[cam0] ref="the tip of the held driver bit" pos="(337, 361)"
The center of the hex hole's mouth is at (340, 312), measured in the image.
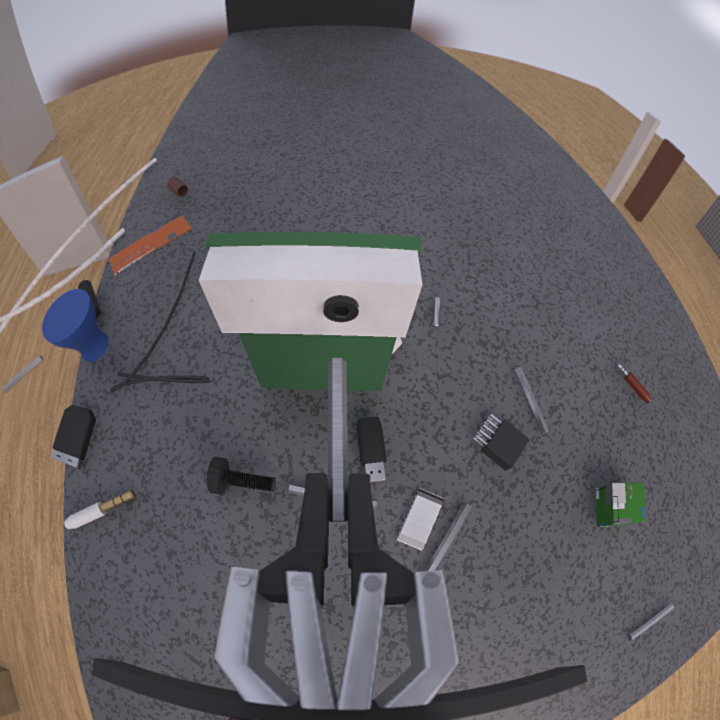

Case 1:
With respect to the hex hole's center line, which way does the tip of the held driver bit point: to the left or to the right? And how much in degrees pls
1° left
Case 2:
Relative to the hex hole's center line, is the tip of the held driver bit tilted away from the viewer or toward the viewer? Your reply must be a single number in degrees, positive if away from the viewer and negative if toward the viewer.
-2
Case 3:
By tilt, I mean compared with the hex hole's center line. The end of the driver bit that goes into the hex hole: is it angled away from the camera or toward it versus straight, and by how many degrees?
Toward the camera, 2°
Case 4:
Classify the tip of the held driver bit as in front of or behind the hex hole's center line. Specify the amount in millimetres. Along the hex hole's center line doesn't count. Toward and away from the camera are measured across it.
3.1 mm behind
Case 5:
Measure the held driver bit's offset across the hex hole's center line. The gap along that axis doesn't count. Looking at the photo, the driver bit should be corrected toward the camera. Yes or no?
Yes
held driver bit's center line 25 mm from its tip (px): (337, 427)
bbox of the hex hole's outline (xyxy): [332, 307, 349, 316]
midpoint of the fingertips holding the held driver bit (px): (338, 488)
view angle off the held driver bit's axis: 64°
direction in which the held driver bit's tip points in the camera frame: [-0.03, -0.90, 0.44]
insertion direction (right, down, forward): [0.00, -0.88, 0.47]
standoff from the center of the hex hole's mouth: 19.6 mm
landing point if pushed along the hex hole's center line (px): (338, 316)
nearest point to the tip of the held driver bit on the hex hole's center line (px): (339, 356)
